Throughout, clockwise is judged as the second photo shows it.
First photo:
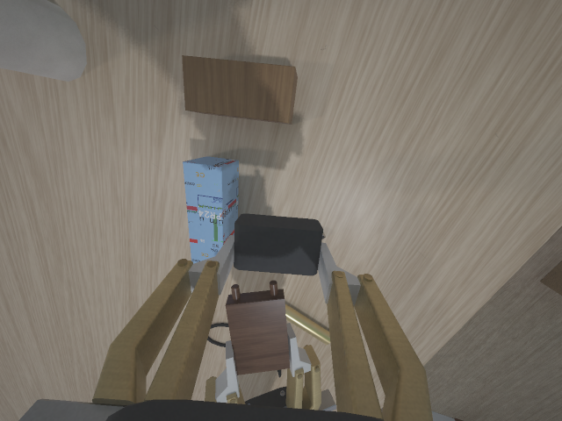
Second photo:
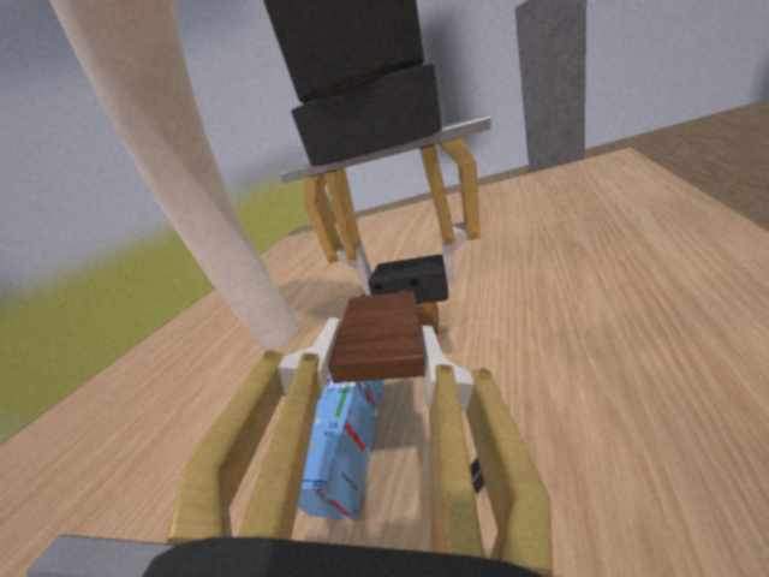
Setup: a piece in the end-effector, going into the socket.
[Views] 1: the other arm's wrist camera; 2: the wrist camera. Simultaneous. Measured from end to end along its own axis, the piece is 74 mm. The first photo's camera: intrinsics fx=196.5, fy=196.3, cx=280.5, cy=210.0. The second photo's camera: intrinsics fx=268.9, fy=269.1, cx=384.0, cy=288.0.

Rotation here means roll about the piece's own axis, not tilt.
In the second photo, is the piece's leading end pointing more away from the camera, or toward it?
away
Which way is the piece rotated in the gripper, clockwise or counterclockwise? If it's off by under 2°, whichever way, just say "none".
counterclockwise
